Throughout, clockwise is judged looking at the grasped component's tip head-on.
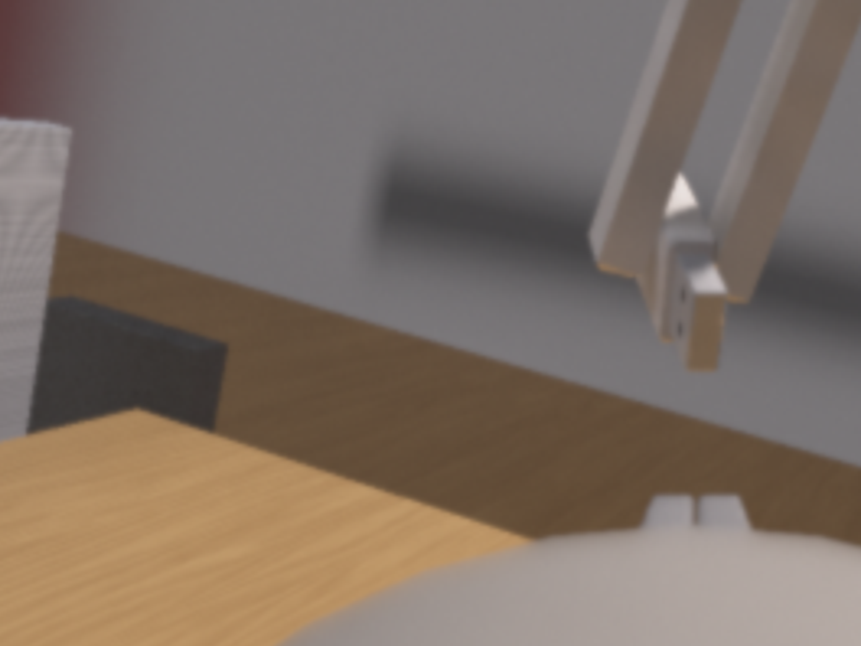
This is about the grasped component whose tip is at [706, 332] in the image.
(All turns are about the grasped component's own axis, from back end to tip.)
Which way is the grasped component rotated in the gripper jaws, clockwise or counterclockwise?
Counterclockwise
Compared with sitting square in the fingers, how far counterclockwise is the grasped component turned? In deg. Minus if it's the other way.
+14
